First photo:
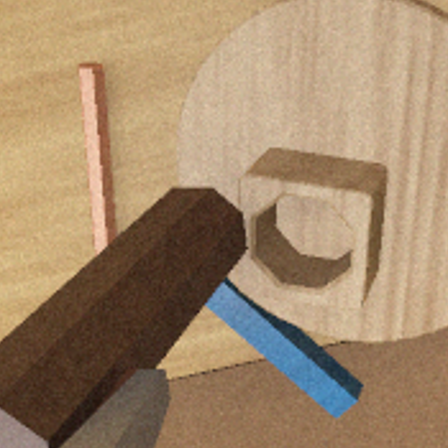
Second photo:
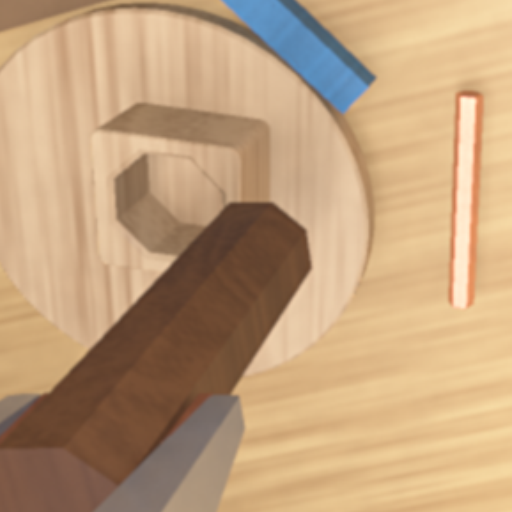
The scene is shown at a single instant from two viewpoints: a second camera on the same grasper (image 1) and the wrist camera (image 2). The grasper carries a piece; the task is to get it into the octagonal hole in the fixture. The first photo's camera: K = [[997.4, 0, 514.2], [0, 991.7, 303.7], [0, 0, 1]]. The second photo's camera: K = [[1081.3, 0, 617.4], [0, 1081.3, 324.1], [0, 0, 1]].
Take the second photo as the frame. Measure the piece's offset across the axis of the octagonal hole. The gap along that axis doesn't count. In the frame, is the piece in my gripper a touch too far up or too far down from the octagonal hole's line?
down
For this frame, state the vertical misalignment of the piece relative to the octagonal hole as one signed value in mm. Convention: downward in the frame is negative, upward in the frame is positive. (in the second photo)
-5.4 mm
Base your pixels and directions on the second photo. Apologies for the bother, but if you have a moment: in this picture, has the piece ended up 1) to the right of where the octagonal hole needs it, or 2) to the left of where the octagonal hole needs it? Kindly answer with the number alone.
1
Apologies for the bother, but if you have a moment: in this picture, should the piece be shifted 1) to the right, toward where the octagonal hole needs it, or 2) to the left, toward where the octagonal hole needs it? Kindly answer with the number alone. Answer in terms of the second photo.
2
